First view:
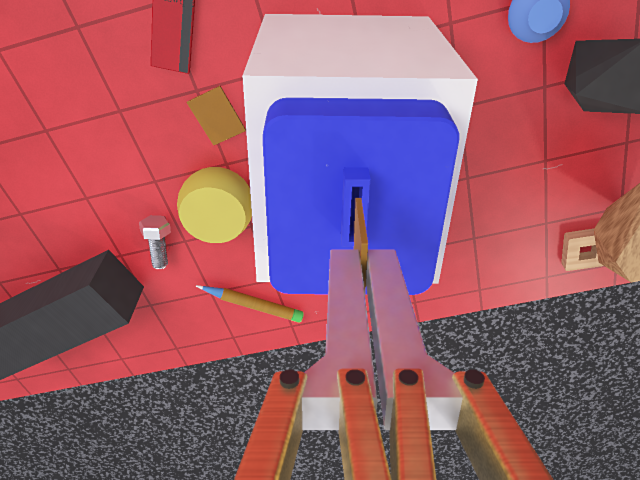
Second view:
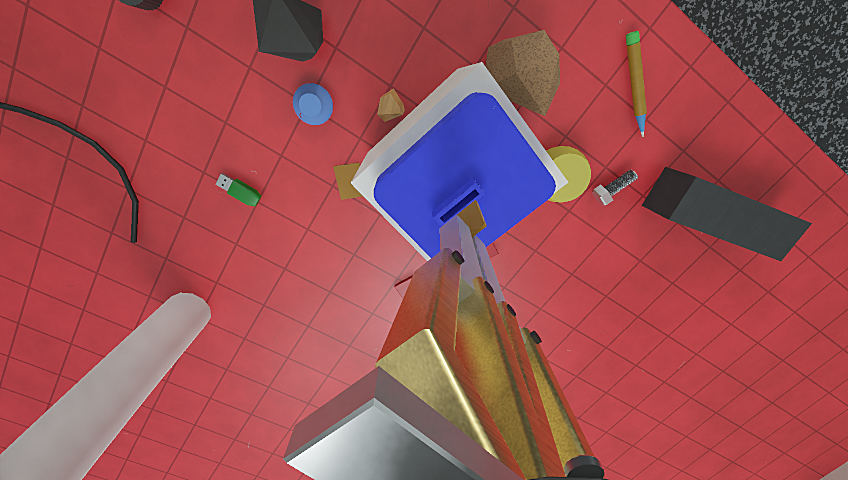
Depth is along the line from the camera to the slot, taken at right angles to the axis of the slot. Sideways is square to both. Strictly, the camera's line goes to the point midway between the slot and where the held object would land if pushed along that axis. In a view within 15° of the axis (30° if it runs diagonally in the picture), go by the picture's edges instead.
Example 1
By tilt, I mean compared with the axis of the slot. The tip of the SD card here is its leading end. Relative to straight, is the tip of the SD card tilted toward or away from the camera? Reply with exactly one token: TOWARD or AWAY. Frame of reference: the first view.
AWAY

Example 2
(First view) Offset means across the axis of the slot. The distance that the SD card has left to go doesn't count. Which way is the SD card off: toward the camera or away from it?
Toward the camera, 2.0 mm.

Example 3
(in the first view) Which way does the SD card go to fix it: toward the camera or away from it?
Away from the camera, 2.0 mm.
